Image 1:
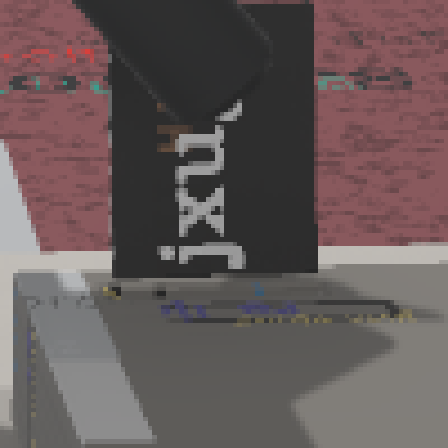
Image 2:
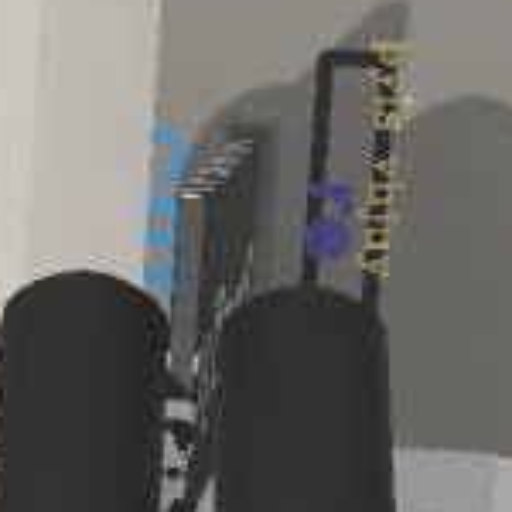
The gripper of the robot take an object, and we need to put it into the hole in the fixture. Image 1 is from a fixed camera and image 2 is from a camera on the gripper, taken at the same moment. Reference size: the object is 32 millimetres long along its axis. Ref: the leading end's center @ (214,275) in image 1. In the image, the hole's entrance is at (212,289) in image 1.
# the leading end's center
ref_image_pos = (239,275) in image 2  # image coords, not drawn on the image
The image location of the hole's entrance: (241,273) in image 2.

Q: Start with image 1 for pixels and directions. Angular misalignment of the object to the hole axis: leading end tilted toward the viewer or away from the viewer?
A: toward

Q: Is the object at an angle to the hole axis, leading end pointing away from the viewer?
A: no

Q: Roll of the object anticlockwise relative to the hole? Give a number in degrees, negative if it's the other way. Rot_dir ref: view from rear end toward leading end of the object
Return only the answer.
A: 0.0

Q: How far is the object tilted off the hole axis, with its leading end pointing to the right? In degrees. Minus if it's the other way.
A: 2.4

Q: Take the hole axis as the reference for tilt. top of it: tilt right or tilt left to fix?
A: right

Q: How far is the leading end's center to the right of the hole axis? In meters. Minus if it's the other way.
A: 0.0001

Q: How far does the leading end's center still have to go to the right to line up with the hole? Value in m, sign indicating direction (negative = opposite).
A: -0.0001
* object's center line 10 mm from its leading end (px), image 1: (212,191)
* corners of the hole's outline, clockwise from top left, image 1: (101,286), (318,281), (325,292), (106,296)
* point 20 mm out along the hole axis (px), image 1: (216,125)
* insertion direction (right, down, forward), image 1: [0.01, 0.97, 0.23]
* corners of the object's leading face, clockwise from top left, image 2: (236,135), (261,137), (241,412), (217,409)
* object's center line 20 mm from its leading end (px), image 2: (206,327)
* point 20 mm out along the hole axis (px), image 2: (252,325)
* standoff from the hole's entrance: 0.0016 m
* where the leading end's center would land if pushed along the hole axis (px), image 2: (238,271)
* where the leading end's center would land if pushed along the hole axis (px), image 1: (214,288)
